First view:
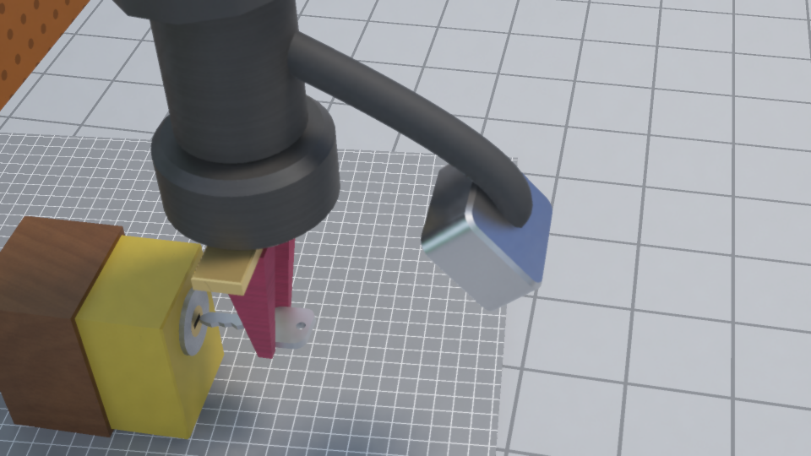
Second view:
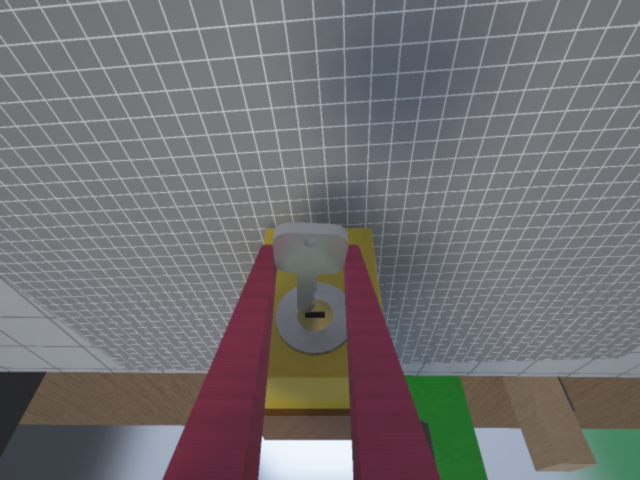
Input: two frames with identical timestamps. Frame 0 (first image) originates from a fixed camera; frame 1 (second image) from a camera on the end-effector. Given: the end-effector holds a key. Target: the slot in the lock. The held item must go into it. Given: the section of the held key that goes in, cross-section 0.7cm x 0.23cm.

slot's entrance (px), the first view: (196, 321)
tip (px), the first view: (200, 319)
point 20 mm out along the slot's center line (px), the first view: (244, 326)
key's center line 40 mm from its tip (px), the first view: (291, 327)
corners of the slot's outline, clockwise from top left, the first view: (199, 312), (200, 316), (194, 329), (193, 325)
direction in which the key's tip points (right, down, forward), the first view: [-0.96, -0.07, 0.27]
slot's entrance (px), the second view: (315, 314)
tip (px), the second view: (306, 309)
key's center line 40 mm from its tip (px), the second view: (310, 246)
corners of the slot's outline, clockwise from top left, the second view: (305, 311), (325, 311), (325, 317), (304, 317)
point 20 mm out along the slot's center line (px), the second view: (314, 282)
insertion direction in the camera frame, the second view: [0.00, 0.67, 0.74]
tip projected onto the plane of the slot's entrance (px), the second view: (306, 309)
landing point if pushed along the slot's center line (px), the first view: (200, 319)

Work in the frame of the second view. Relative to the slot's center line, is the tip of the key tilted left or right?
left

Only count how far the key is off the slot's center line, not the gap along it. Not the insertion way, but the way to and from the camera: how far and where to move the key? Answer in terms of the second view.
2.2 mm closer to the camera

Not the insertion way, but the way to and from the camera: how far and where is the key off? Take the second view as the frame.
2.2 mm too far from the camera

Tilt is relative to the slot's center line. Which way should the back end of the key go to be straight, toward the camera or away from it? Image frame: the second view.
Away from the camera, by 6°.

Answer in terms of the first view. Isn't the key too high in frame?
Yes
